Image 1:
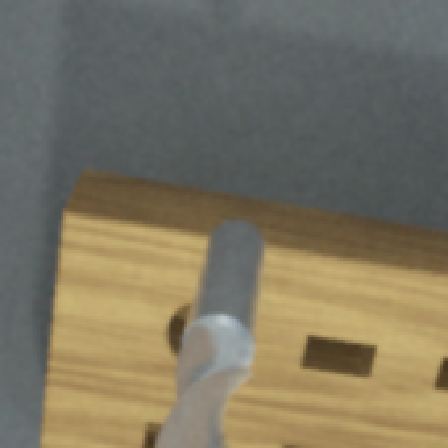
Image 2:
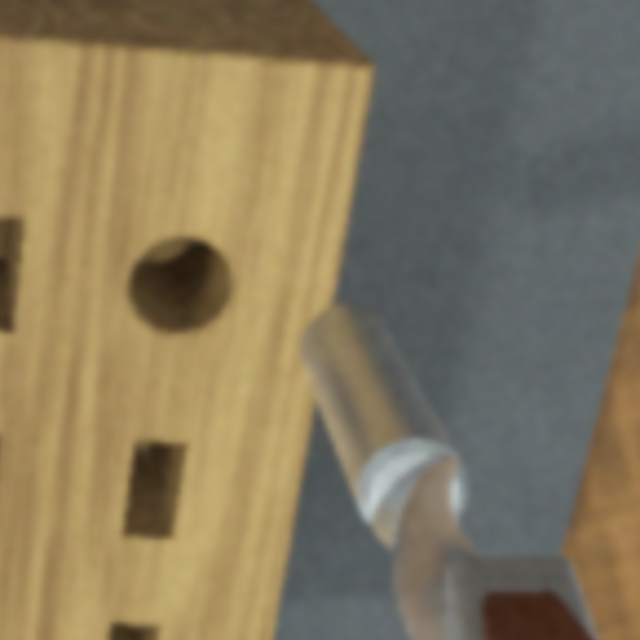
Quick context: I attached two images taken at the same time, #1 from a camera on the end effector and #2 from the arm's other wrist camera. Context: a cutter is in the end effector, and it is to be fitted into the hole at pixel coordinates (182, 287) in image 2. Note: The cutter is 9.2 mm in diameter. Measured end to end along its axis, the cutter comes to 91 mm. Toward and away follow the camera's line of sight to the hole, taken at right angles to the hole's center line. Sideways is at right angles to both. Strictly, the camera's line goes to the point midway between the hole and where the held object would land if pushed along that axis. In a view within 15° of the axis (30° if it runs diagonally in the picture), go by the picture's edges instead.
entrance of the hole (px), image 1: [198, 334]
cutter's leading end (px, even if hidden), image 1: [236, 247]
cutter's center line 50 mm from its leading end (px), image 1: [211, 382]
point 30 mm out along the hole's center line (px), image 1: [201, 400]
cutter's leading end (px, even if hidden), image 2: [343, 344]
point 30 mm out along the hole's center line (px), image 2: [226, 407]
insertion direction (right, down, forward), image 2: [-0.07, -0.44, 0.89]
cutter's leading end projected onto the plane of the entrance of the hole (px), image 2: [332, 323]
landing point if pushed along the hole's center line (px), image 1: [234, 238]
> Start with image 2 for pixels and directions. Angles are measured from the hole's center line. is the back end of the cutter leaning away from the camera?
no
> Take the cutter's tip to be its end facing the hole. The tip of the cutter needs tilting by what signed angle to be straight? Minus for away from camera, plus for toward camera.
+7°
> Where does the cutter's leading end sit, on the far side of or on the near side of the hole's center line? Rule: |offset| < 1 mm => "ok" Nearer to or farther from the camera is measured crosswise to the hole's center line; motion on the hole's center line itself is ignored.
far side
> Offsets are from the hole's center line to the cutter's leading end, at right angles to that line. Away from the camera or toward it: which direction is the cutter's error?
Away from the camera.
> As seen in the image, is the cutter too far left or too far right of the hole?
Too far right
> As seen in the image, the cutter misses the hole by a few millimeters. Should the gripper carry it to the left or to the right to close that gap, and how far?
To the left, 12.7 mm
